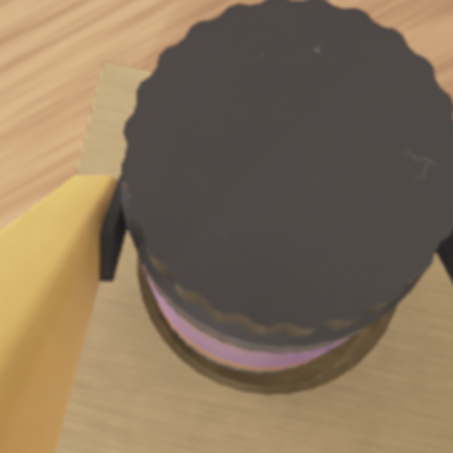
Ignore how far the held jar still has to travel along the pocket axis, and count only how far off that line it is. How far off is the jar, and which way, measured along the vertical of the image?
1.5 mm toward the bottom
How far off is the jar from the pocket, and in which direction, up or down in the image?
1.5 mm down
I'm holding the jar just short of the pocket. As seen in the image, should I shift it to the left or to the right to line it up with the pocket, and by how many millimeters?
To the right, 2.3 mm
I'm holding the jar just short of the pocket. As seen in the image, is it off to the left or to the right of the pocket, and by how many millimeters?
To the left, 2.3 mm
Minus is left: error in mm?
-2.3 mm
